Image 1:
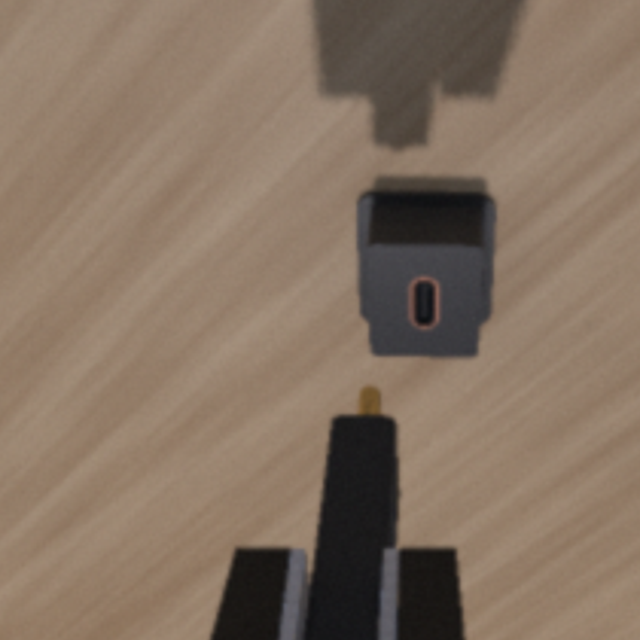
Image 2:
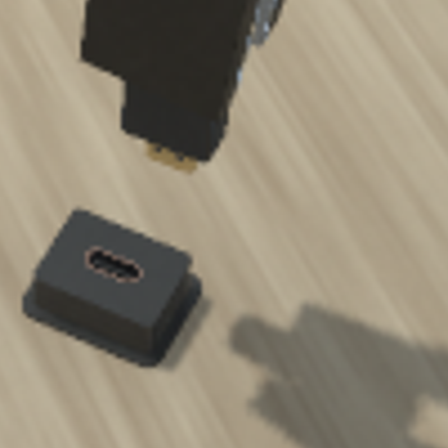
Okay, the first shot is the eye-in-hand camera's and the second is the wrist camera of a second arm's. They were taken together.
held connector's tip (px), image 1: x=371, y=408
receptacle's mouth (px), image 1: x=424, y=303
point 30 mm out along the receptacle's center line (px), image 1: x=418, y=482
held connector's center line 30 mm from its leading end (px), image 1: x=349, y=638
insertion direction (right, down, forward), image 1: [0.02, -0.57, 0.82]
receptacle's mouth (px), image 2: x=112, y=266
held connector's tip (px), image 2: x=170, y=161
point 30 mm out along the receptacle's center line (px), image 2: x=115, y=150
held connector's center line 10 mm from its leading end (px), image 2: x=174, y=119
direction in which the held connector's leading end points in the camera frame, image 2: [-0.02, 0.61, 0.79]
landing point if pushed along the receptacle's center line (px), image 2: x=165, y=254
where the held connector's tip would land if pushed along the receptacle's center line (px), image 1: x=381, y=267
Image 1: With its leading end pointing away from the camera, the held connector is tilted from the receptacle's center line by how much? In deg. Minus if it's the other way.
0.8
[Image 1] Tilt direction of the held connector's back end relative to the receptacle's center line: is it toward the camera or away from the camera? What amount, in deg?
toward, 0.8°
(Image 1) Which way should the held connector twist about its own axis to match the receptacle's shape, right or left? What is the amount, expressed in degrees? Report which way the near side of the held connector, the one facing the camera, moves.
right, 1.4°
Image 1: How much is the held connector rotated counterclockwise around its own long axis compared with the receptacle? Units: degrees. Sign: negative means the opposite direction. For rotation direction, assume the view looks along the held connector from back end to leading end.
1.4
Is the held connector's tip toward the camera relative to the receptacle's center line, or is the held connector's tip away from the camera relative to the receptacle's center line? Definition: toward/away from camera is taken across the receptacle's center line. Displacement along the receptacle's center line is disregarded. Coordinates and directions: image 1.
toward
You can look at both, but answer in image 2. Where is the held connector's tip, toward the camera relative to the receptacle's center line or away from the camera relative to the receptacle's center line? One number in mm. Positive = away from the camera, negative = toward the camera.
3
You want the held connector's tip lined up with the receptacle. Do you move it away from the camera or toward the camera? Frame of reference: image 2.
toward
